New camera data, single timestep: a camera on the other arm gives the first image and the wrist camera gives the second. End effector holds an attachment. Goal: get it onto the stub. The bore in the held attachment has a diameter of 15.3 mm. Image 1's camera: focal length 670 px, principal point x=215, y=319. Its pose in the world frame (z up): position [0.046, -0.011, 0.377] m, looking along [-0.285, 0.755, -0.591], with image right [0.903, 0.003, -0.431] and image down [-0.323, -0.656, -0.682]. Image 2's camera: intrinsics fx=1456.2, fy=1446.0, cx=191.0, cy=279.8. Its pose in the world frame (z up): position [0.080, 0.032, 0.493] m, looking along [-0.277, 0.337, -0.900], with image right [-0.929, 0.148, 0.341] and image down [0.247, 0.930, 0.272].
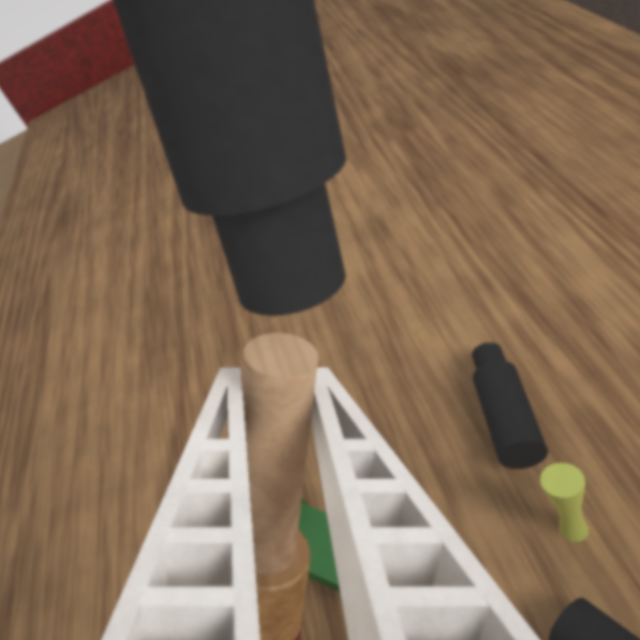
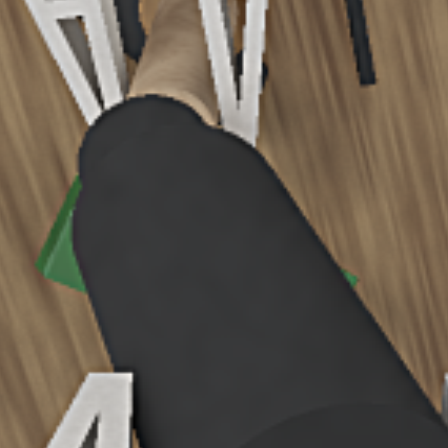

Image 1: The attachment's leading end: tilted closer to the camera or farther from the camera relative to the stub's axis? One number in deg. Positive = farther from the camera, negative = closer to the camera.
-1
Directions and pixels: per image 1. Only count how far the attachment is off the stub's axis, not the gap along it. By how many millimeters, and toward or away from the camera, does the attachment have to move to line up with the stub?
3.3 mm away from the camera.
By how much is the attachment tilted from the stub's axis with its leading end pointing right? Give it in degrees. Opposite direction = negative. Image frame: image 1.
17
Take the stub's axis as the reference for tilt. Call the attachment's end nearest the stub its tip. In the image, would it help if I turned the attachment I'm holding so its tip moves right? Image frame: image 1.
No
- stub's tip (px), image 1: x=280, y=354
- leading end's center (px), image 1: x=291, y=286
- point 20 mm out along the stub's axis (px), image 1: x=287, y=265
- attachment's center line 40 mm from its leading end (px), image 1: x=230, y=60
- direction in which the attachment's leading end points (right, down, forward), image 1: [0.29, 0.83, 0.48]
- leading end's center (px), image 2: x=146, y=159
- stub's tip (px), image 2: x=166, y=133
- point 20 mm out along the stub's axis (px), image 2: x=152, y=188
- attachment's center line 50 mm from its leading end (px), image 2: x=234, y=337
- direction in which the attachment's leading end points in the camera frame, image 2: [-0.22, -0.47, 0.86]
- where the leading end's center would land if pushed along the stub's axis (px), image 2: x=159, y=112
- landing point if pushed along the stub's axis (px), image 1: x=285, y=364
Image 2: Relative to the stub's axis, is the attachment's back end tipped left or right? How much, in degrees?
right, 17 deg
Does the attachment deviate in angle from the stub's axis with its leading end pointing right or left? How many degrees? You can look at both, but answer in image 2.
left, 17 deg
